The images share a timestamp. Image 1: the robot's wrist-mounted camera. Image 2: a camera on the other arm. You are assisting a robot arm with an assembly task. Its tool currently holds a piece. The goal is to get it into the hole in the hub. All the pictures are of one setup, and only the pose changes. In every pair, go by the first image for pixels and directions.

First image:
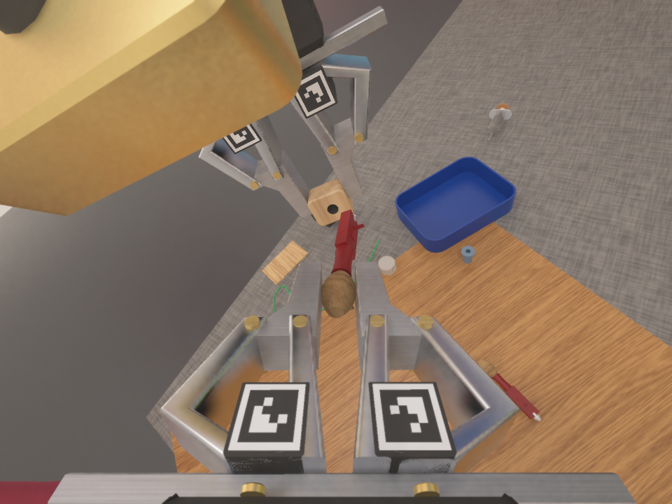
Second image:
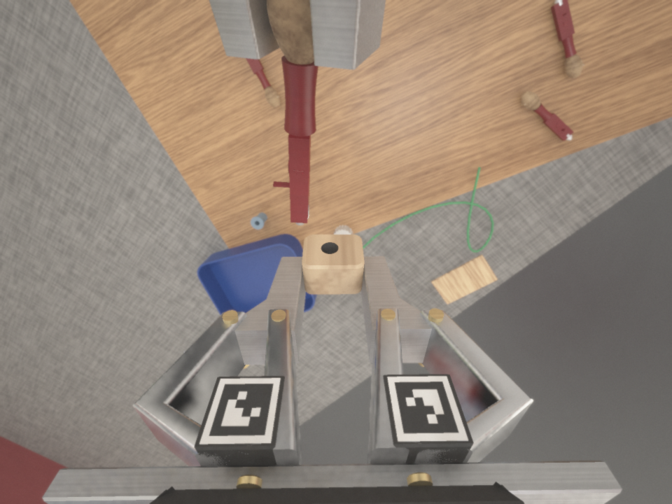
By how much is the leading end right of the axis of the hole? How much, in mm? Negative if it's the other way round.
10.5
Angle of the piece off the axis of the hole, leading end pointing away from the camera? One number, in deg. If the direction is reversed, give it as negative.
3
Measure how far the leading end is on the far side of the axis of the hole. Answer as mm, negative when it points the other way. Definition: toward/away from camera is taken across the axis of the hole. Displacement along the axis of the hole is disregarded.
-3.2
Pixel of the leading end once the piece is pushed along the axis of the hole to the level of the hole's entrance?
(350, 204)

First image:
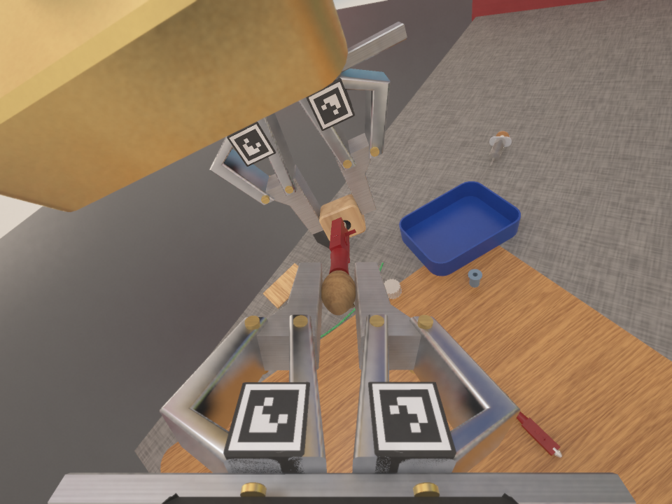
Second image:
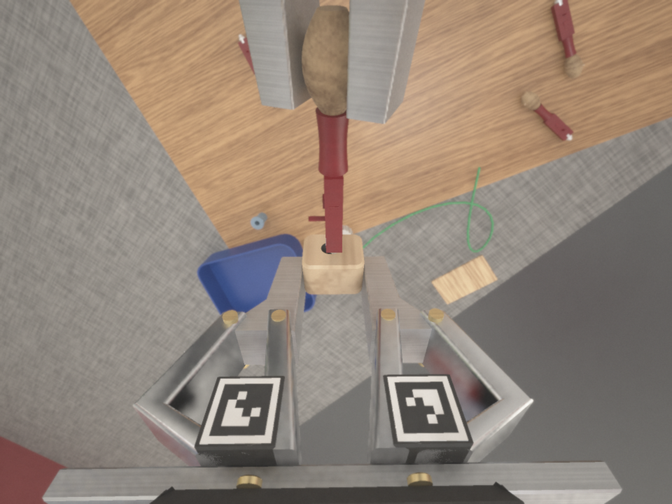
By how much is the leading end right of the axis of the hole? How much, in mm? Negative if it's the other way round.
-2.6
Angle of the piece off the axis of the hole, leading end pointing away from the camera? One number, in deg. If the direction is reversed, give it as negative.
4
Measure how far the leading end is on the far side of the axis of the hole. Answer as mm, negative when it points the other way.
-2.0
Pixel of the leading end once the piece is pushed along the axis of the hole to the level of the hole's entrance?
(340, 222)

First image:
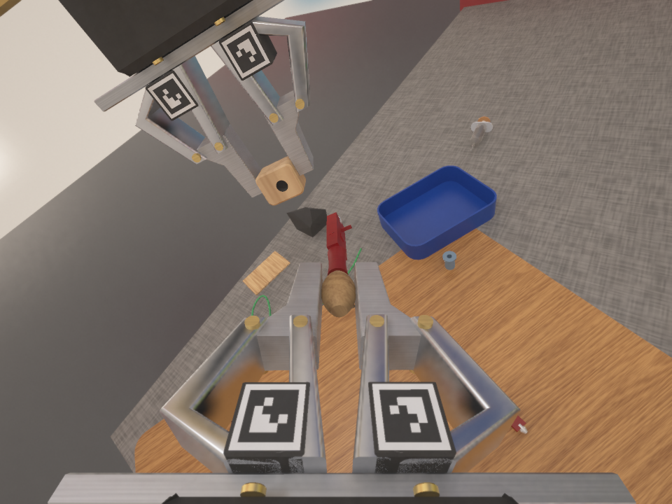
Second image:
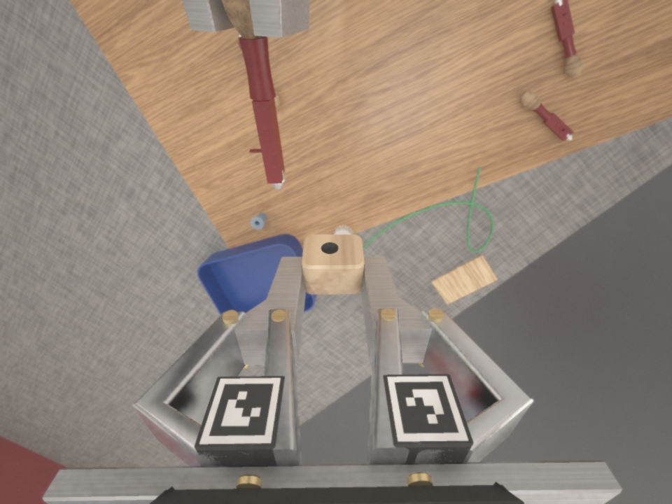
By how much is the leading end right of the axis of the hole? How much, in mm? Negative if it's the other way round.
33.6
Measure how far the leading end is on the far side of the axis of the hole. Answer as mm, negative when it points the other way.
7.7
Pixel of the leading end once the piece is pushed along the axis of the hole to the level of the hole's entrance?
(335, 208)

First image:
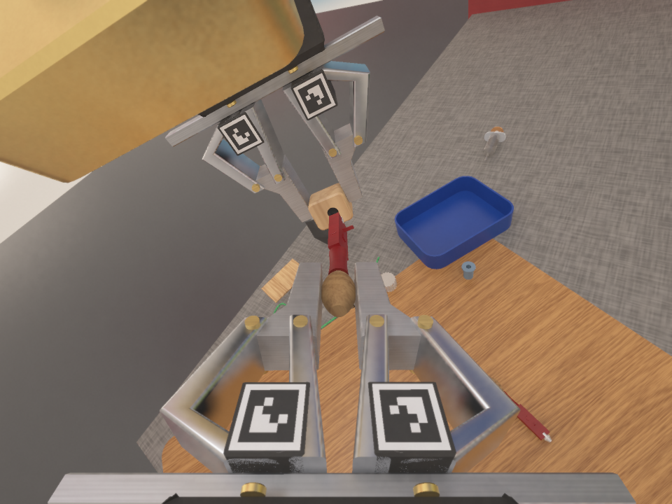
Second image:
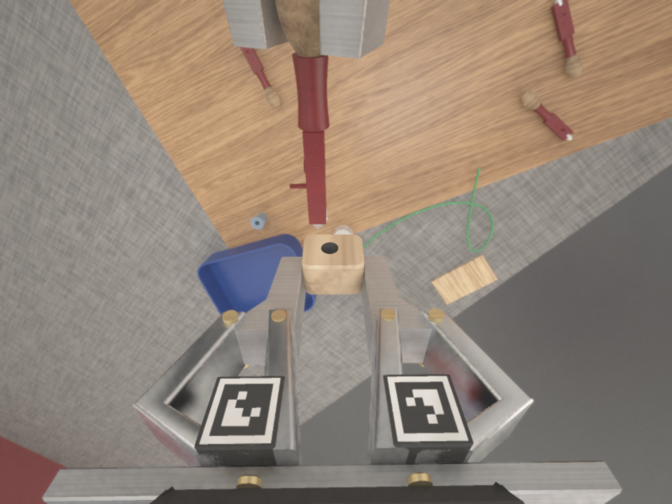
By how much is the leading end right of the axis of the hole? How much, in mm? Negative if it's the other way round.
3.0
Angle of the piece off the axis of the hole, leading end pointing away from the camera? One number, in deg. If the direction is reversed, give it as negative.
0
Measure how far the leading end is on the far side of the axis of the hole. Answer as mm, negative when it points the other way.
-2.8
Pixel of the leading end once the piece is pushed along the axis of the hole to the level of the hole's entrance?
(338, 208)

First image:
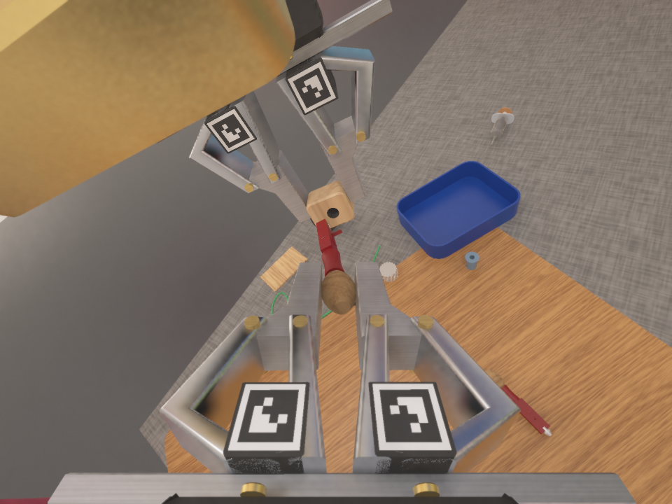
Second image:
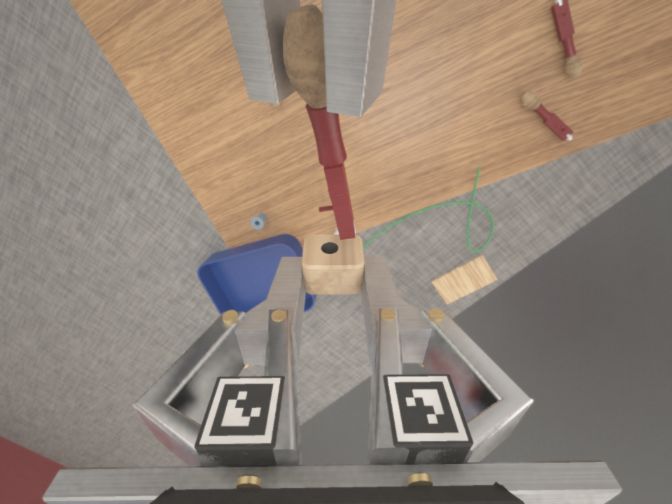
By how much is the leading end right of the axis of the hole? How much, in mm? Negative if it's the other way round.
-4.9
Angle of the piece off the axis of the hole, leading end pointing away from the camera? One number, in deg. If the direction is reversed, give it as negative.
9
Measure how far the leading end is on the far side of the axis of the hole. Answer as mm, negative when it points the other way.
7.5
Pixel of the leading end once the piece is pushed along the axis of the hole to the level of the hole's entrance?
(324, 223)

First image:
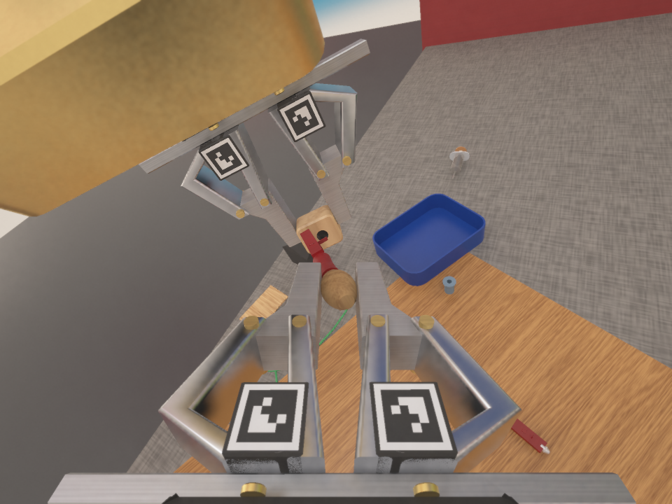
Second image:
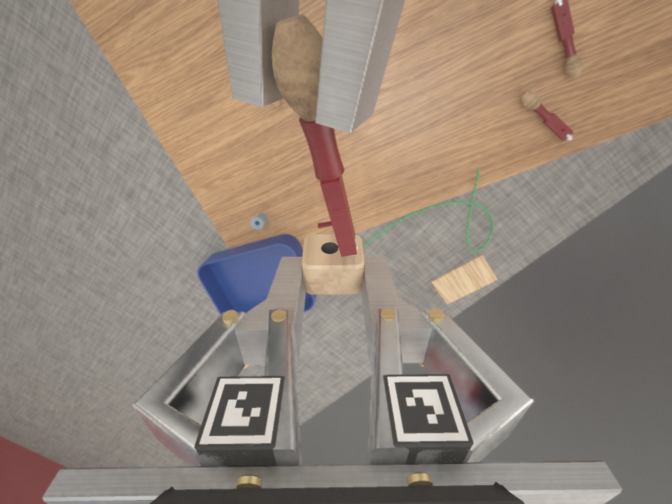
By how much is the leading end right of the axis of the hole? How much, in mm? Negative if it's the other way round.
-9.1
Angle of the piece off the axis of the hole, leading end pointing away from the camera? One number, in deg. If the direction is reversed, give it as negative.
6
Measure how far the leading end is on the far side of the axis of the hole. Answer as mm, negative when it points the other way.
-0.8
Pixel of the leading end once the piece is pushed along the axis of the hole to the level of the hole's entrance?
(307, 235)
